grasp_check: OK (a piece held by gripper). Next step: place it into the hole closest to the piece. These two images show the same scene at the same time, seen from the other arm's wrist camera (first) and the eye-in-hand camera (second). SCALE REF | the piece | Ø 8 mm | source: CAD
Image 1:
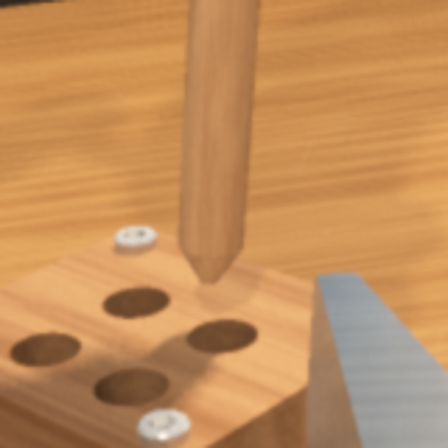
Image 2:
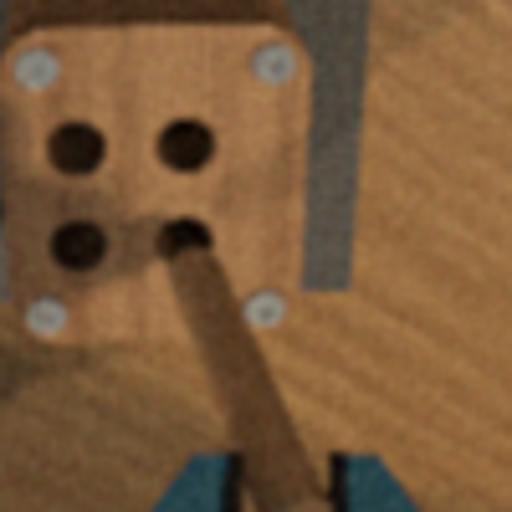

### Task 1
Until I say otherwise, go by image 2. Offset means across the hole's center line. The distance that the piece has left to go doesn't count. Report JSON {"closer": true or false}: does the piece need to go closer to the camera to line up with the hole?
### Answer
{"closer": false}
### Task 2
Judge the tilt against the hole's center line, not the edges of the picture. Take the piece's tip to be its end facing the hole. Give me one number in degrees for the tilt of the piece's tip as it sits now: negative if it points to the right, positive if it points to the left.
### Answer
+7°
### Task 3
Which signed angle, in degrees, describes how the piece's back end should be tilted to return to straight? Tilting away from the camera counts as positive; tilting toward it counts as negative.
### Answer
-4°
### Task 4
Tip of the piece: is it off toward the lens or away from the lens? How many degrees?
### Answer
Toward the lens, 4°
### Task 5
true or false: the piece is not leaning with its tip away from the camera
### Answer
true
